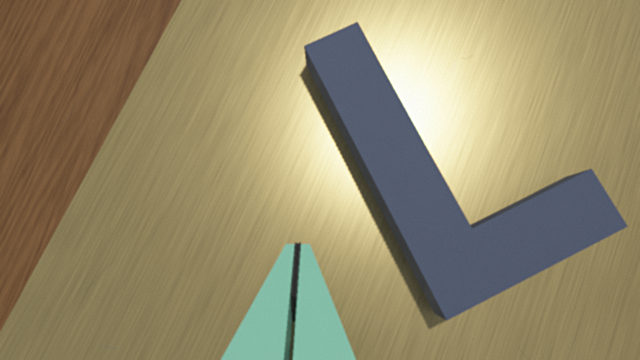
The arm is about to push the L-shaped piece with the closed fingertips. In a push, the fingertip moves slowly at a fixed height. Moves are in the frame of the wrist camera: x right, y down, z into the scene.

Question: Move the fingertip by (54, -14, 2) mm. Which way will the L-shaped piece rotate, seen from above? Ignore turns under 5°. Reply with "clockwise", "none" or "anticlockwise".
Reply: anticlockwise

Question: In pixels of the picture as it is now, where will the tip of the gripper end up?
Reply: (437, 219)

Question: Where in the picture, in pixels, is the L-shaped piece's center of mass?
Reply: (438, 184)

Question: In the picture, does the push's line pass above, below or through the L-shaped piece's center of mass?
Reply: Below it

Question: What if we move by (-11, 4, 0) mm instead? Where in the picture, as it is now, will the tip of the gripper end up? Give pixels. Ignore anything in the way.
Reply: (269, 265)

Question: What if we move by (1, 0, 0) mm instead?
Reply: (302, 255)
